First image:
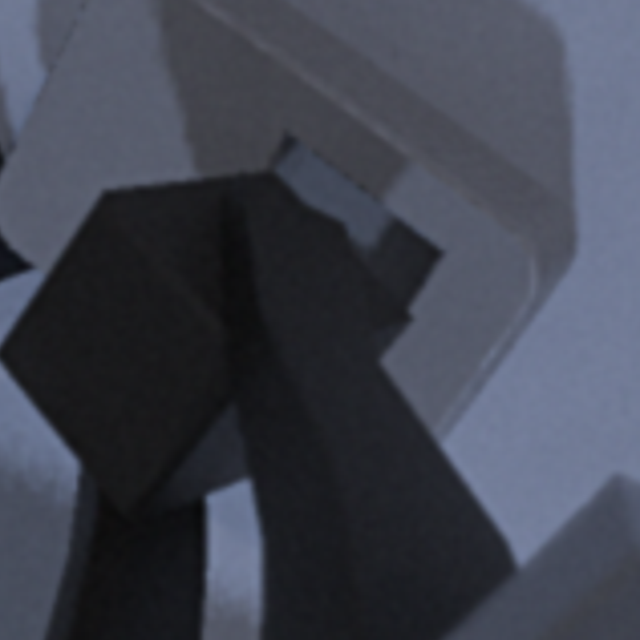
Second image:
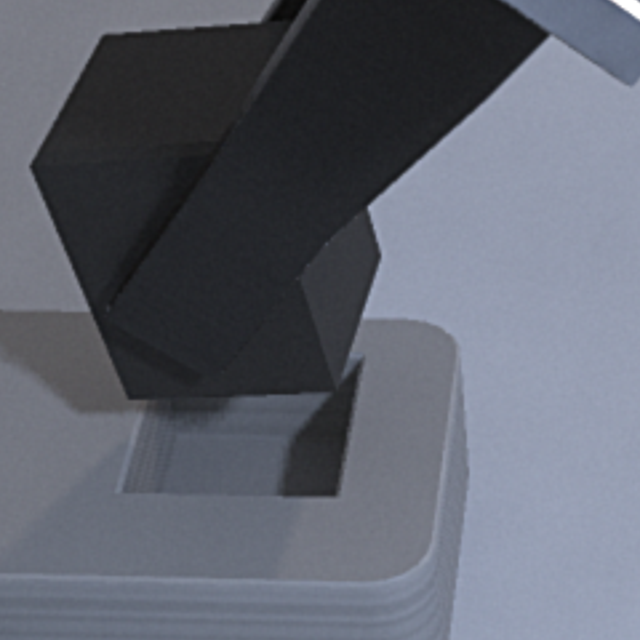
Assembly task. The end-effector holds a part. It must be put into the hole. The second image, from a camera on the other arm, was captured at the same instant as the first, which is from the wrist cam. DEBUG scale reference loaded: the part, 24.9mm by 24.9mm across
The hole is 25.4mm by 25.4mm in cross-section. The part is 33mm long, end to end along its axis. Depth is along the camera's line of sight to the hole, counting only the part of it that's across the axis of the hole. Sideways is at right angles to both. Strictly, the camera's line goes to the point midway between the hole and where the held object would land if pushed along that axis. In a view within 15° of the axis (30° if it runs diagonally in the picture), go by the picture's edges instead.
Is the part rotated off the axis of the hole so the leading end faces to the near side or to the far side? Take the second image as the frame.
Near side

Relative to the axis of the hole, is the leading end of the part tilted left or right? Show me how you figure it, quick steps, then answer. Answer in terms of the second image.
Leading end at (260, 332)
30 mm back along its center line: (182, 112)
If it were straight, that would be at (225, 113)
The difference has a component of 41.8 px left
At about 9.5 px/mm, that's 41.8 / 9.5 = 4.4 mm
Its back end leans asin(4.4 / 30) = 8° that way, so its leading end points right
=> Right

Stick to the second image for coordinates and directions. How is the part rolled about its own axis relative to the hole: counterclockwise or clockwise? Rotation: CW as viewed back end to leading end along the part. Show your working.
Across its leading end, its midline runs from (168, 337) to (354, 328)
Matched to the hole, that would run from (166, 342) to (355, 323)
So it's rolled about 5° clockwise
=> Clockwise

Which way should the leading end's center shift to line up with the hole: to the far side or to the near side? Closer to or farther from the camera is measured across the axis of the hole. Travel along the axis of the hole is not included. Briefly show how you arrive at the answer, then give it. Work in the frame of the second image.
The second image: leading end at (260, 332), hole at (244, 420)
The first image: leading end at (288, 315), hole at (312, 269)
Let g be the gap along the axis, d the offset away from the second image's camera, and s the offset to the right in the second image
s ≈ 3.6 mm
In the second image it looks 9.8 mm out along the axis: 0.76 g + 0.65 d - 0.01 s = 9.8
In the first image it looks 5.3 mm out along the axis: 0.47 g - 0.67 d - 0.57 s = 5.3
Solving: g = 14.0 mm, d = -1.2 mm
=> Far side
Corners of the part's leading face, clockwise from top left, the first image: (278, 181), (408, 316), (297, 446), (179, 313)
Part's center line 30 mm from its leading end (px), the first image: (132, 357)
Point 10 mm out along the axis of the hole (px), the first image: (278, 287)
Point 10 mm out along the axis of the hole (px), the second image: (233, 356)
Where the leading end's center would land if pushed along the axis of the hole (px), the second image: (275, 421)
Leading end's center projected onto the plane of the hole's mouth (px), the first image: (334, 287)

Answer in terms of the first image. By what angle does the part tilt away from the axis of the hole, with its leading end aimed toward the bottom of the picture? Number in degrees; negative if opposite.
9

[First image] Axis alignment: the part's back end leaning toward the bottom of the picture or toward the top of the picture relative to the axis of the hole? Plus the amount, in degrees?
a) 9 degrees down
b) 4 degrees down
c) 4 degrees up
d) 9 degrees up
d

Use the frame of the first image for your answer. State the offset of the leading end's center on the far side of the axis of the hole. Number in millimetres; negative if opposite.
-1.4

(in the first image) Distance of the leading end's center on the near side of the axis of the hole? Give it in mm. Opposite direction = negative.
1.4
